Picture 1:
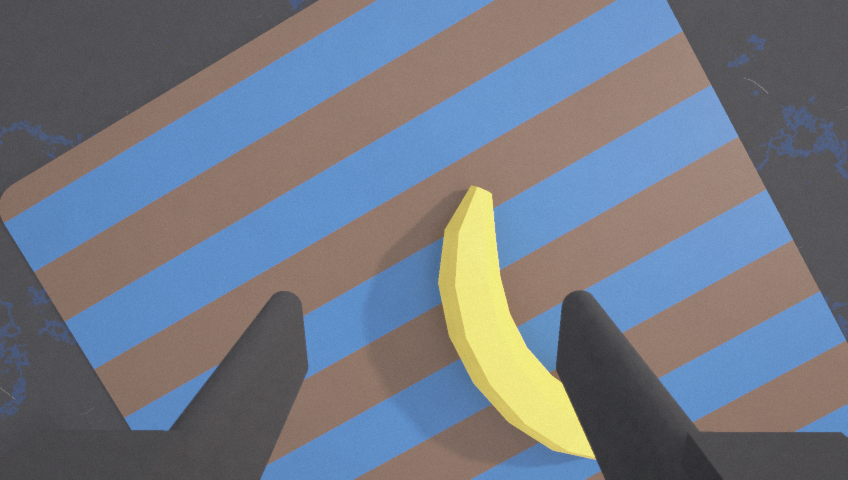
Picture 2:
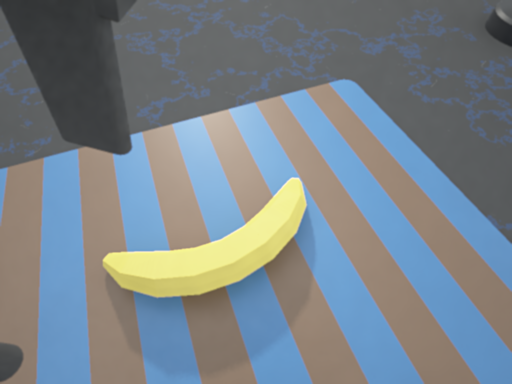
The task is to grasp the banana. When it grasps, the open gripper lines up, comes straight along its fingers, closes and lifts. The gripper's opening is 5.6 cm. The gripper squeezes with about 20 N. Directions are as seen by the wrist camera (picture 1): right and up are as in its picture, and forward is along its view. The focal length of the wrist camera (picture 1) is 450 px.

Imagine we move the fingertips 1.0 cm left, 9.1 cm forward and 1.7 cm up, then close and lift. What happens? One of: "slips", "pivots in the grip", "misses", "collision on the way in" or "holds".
collision on the way in
